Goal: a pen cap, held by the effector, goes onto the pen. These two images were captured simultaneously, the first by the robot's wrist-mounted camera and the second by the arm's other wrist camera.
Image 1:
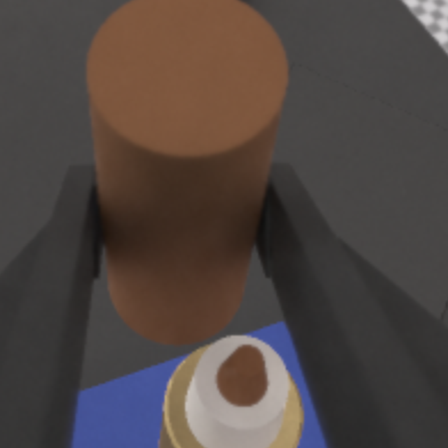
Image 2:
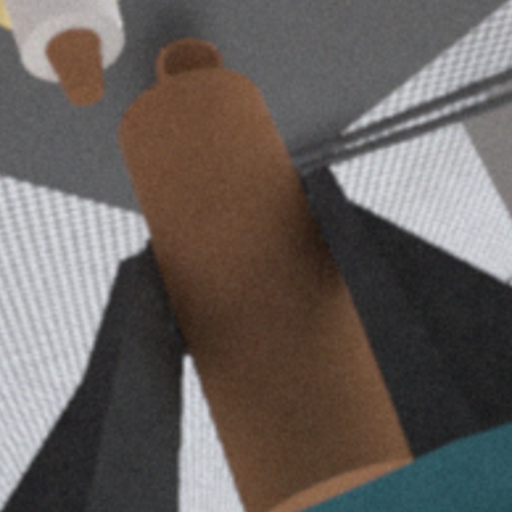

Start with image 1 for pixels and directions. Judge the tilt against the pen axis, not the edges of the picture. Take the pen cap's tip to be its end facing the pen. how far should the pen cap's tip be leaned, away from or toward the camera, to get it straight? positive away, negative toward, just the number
-4°
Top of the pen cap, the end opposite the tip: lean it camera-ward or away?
Away
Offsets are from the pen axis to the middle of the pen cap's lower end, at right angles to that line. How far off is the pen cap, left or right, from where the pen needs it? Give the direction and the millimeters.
13 mm left
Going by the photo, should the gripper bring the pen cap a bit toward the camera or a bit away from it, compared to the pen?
A bit toward the camera, 9 mm.
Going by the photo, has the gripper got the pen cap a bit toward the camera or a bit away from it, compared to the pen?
A bit away from the camera, 9 mm.
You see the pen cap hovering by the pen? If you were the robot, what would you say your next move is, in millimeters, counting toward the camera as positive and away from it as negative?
+9 mm
